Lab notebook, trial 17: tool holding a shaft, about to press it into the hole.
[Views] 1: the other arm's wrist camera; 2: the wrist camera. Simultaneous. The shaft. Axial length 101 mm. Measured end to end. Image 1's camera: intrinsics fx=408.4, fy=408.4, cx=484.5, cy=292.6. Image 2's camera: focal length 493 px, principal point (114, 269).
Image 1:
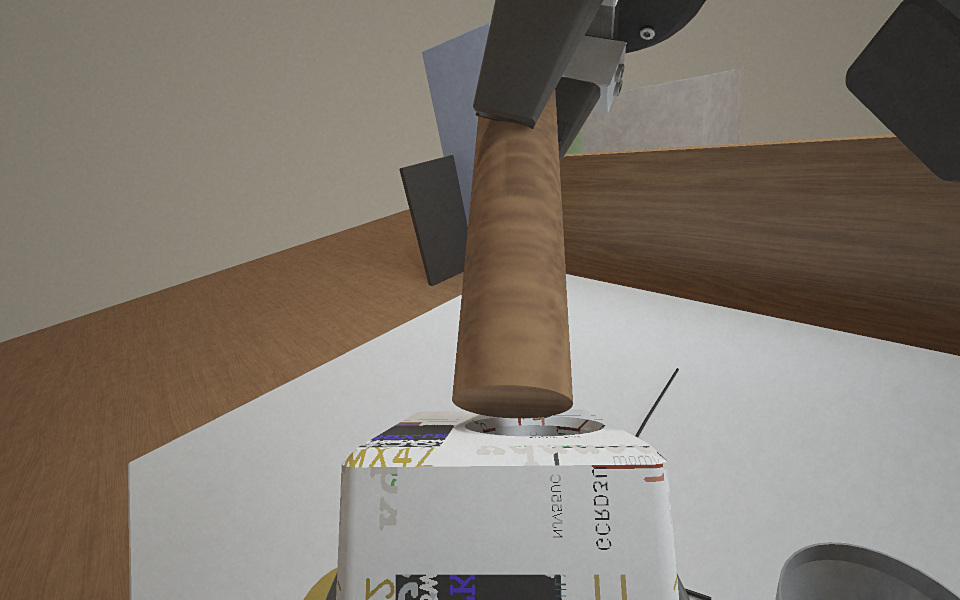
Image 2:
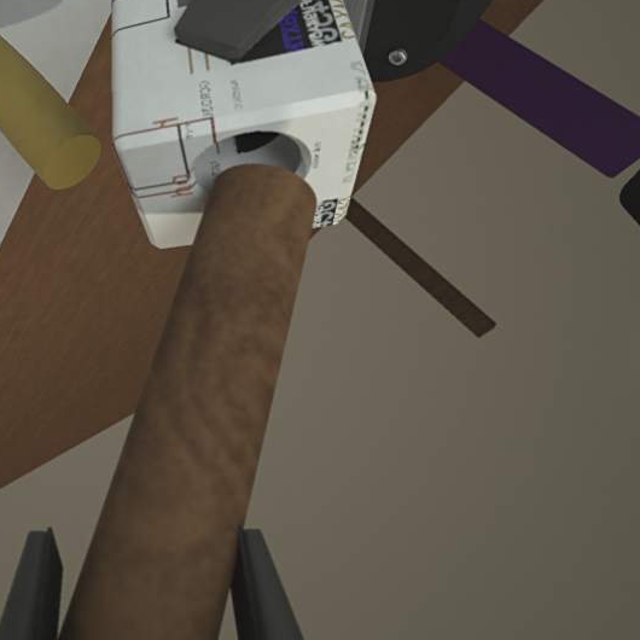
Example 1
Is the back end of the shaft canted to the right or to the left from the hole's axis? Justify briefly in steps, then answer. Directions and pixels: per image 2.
Tip at (262, 198)
50 mm back along its center line: (204, 401)
If it were straight, that would be at (301, 415)
The difference has a component of 92.4 px to the left
At about 5.35 px/mm, that's 92.4 / 5.35 = 17.3 mm
Its back end leans asin(17.3 / 50) = 20° that way, so its tip points to the right
Final answer: Left
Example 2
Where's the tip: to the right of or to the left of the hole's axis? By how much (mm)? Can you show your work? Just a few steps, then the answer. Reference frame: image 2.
Tip at (262, 198), hole at (247, 173)
Gap along the axis ≈ 4.4 mm
Pushed straight in, it lands at (259, 183)
Its miss has a component of 10.5 px to the right
Scale that way ≈ 4.43 px/mm
Offset = 10.5 / 4.43 = 2.4 mm
Final answer: Right, 2.4 mm
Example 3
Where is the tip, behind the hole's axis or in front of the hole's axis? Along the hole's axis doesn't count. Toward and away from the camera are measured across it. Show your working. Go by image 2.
Image 2: tip at (262, 198), hole at (247, 173)
Image 1: tip at (511, 403), hole at (533, 424)
Let g be the gap along the axis, d the offset away from image 2's camera, and s the offset to the right in image 2
s ≈ 2.4 mm
In image 2 it looks 6.3 mm out along the axis: 0.8 g + 0.6 d - 0.01 s = 6.3
In image 1 it looks -4.2 mm across the axis (right is positive): -0.99 d + 0.16 s = -4.2
Solving: g = 4.4 mm, d = 4.6 mm
Final answer: Behind
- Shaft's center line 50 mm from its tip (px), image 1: (515, 213)
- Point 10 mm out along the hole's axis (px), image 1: (531, 374)
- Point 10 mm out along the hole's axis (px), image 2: (253, 209)
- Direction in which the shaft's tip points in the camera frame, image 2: [0.35, -0.85, 0.40]
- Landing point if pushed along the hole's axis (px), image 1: (512, 426)
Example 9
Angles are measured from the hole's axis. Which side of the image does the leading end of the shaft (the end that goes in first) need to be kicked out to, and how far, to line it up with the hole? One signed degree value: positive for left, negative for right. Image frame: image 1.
-2°
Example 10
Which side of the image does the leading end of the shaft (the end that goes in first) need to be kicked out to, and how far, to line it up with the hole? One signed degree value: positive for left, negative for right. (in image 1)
-2°
